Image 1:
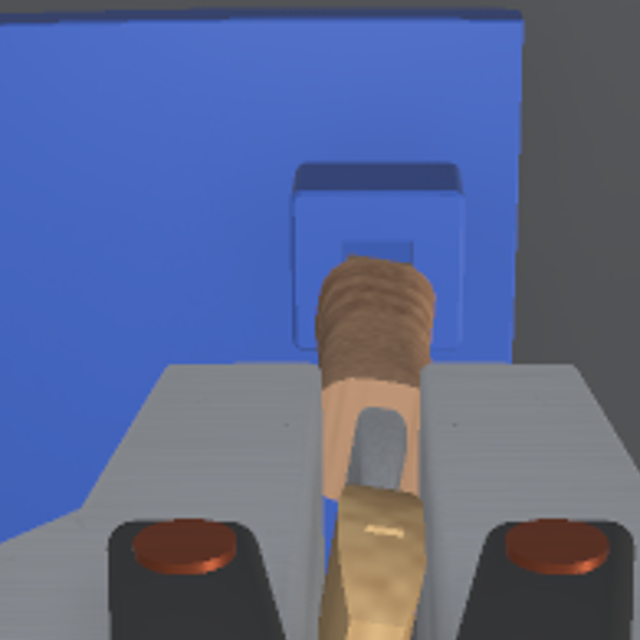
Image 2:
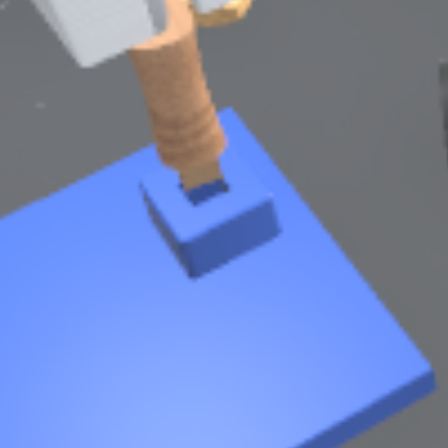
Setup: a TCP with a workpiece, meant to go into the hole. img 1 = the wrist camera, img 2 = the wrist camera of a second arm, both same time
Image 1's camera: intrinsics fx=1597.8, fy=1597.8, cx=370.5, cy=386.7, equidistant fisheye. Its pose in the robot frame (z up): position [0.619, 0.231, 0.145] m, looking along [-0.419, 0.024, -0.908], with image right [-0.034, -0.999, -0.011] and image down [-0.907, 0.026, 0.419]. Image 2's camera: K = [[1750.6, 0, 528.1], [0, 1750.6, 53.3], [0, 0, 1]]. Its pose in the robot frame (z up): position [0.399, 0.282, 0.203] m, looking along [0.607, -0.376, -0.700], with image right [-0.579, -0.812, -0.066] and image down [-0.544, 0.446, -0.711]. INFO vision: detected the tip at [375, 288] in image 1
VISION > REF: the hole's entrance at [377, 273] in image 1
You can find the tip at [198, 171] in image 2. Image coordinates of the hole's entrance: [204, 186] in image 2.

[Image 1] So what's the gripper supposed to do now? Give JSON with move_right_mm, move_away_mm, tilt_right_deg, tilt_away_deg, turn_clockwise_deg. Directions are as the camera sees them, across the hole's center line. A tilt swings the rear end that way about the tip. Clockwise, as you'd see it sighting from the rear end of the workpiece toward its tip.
{"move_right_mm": 0.1, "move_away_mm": 0.0, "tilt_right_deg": 0, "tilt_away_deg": 0, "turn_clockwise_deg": -9}
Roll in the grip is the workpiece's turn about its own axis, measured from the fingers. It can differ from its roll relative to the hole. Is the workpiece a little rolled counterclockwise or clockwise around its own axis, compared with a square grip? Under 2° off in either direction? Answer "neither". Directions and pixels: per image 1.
Clockwise
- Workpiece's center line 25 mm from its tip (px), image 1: [373, 415]
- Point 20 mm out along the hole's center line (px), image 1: [375, 366]
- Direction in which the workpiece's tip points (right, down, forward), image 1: [0.01, -0.42, 0.91]
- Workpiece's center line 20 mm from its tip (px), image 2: [170, 73]
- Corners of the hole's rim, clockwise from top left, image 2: [176, 183], [213, 165], [232, 190], [194, 209]
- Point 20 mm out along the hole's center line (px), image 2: [175, 90]
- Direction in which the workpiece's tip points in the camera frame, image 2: [0.06, 0.71, 0.70]
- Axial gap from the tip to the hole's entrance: 3.5 mm
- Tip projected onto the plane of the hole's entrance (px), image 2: [203, 187]
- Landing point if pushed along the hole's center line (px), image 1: [375, 273]
